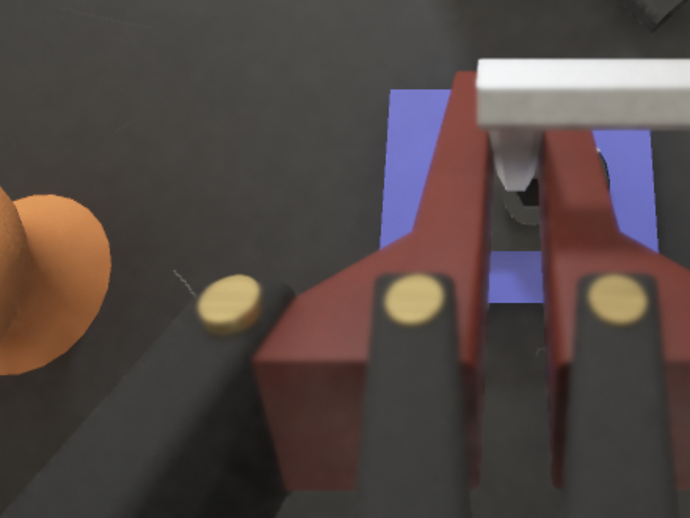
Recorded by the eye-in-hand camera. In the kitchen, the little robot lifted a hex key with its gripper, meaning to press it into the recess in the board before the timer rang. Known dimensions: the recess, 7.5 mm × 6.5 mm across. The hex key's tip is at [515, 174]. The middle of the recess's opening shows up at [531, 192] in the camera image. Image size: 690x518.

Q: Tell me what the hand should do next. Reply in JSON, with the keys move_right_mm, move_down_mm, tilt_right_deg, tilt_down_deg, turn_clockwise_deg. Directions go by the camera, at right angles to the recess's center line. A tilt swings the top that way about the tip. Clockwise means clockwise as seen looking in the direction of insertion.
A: {"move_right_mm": 4.0, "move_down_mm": -0.4, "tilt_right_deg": 0, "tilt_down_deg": 0, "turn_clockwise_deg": 0}
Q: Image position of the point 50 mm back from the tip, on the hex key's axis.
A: [515, 128]
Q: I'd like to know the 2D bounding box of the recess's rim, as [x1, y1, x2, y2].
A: [517, 179, 546, 206]
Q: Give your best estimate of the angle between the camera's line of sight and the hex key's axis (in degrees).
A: 6°
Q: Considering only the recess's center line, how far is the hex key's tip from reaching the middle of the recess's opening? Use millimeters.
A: Hard to tell from nearly end-on: probably 30 to 48 mm. A look from the side would help.
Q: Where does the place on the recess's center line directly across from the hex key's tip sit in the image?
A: [536, 172]
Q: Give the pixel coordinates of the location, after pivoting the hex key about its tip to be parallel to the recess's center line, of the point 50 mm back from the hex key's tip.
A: [515, 126]
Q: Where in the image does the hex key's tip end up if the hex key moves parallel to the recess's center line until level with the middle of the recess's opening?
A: [515, 194]
